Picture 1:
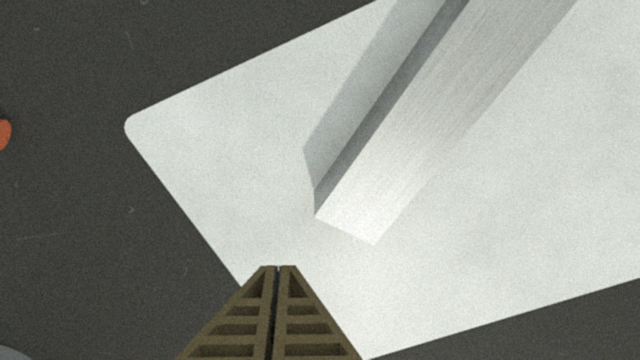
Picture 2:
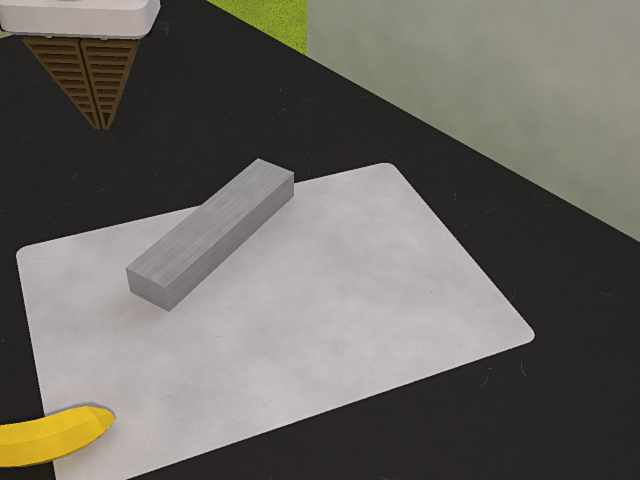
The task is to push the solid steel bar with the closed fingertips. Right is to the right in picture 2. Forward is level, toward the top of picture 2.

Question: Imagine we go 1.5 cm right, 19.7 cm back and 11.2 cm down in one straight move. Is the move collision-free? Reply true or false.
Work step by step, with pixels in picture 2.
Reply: Path of the gripper's tip: [104, 124] to [89, 460]
Height above the table: 12.0 cm to 0.7 cm
After 19.7 cm, a finger hits the banana at [80, 418].
Answer: false
